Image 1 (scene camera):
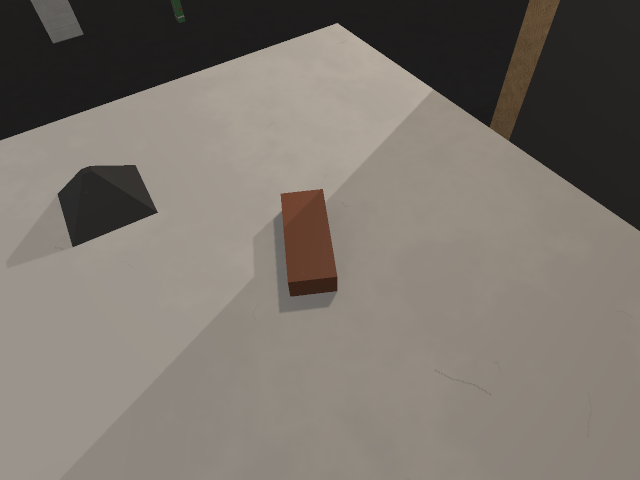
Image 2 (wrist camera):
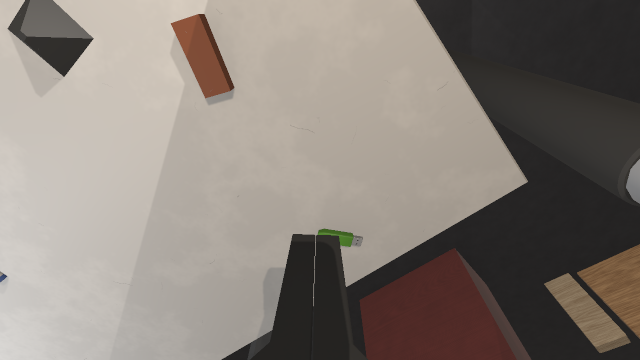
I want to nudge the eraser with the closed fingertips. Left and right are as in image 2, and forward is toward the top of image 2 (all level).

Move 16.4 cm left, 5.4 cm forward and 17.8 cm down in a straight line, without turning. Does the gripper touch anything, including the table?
No.
